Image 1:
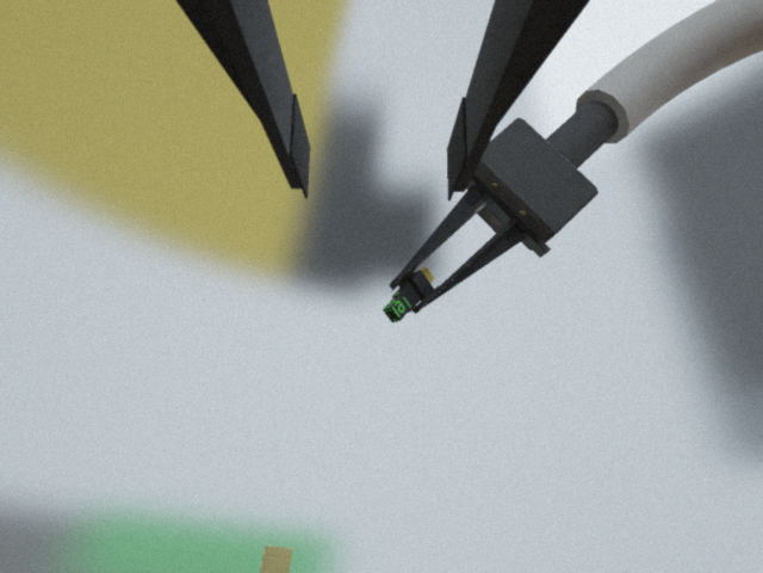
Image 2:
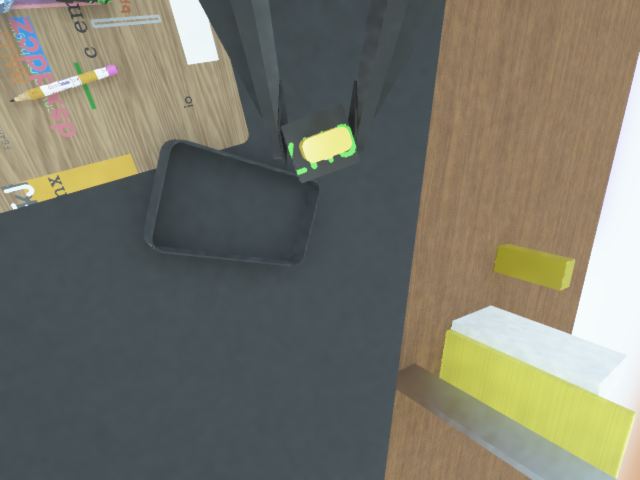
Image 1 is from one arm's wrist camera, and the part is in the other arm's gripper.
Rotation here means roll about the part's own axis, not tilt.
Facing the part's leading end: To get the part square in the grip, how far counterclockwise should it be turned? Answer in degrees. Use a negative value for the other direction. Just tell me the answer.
20.5
